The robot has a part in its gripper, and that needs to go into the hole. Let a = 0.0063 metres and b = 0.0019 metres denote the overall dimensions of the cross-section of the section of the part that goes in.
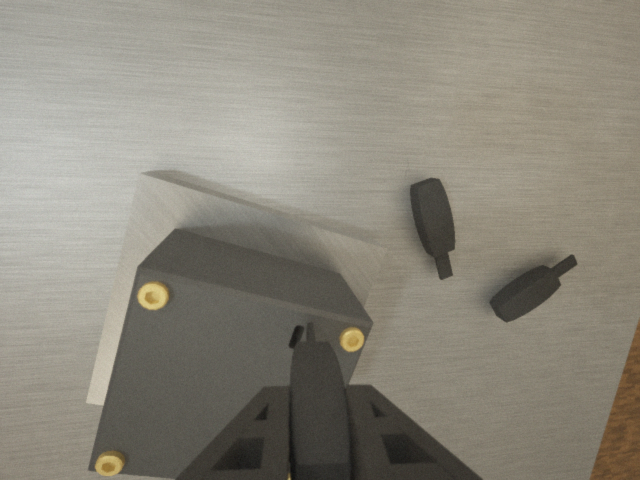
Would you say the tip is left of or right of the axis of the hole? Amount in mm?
3.9 mm right

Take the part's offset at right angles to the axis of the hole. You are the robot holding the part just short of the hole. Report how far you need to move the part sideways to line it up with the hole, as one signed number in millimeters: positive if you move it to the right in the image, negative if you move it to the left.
-3.9 mm

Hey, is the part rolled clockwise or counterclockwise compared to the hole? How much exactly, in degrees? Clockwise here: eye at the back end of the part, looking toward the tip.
17° counterclockwise

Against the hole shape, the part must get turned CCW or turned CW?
CW

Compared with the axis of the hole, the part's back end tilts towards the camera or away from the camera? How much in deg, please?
4° towards

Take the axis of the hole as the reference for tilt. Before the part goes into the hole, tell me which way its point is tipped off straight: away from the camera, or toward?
Away

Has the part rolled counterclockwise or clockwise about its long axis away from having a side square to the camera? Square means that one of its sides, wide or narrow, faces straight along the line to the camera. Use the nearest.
Clockwise

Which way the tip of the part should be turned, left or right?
It should be turned to the left.
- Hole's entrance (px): (296, 337)
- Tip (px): (310, 332)
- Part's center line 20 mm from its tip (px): (313, 378)
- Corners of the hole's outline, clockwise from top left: (295, 324), (305, 326), (297, 349), (287, 347)
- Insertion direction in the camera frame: [-0.18, -0.26, 0.95]
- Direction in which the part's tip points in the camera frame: [-0.07, -0.22, 0.97]
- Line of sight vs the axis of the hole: 32°
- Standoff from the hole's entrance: 1.5 mm
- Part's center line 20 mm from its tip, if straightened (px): (324, 381)
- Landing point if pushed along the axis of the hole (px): (309, 329)
